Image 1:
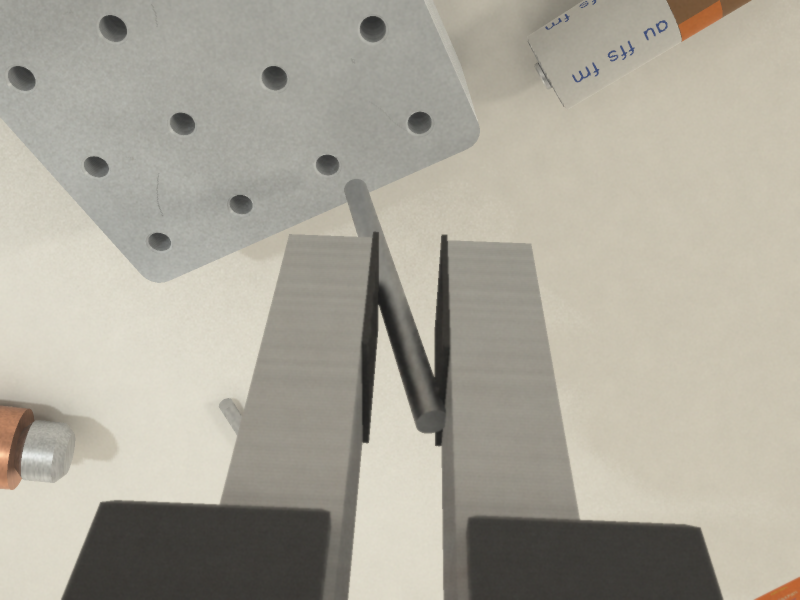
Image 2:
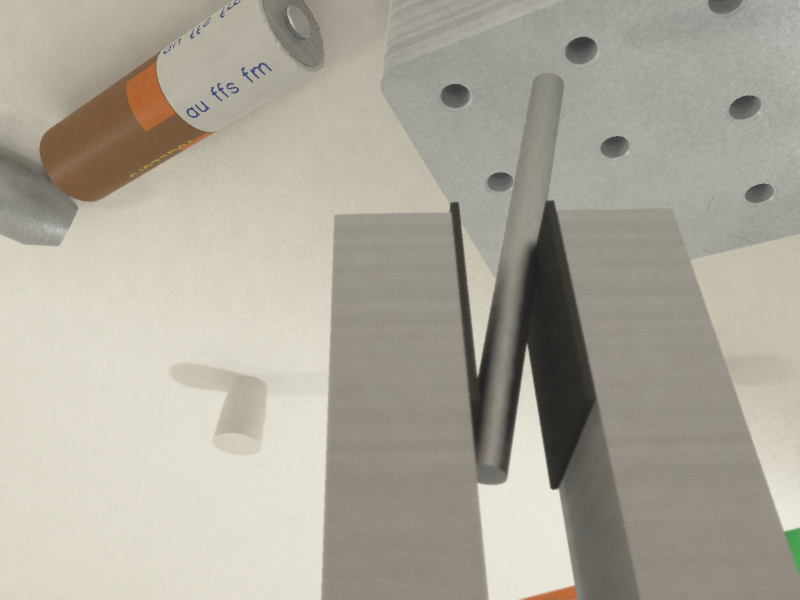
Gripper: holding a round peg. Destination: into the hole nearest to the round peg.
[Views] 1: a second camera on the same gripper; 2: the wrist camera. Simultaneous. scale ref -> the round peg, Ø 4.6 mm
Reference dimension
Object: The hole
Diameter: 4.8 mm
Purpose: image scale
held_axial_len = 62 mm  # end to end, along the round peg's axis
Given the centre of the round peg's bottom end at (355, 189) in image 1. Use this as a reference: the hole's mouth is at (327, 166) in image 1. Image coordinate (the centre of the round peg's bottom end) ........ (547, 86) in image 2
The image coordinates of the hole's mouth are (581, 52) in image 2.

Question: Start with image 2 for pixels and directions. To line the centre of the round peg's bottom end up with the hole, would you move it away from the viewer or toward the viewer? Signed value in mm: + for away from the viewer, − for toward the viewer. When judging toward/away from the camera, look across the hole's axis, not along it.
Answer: 1.7
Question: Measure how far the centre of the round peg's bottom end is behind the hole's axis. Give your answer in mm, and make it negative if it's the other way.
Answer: -1.7
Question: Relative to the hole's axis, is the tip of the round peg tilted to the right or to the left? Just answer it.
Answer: right
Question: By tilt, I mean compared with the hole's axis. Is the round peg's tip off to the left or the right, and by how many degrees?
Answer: The right, 8.8°
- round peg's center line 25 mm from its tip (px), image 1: (380, 263)
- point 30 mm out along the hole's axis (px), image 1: (324, 251)
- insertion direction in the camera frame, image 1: [-0.06, -0.63, 0.77]
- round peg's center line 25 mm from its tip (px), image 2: (527, 207)
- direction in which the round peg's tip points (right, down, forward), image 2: [0.22, -0.78, 0.59]
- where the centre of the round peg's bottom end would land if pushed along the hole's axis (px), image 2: (544, 50)
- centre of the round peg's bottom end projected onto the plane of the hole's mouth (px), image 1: (355, 166)
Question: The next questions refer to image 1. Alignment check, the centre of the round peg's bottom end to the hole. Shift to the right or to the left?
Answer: left
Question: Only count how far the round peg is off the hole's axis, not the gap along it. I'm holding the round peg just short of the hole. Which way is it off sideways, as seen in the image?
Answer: Right.
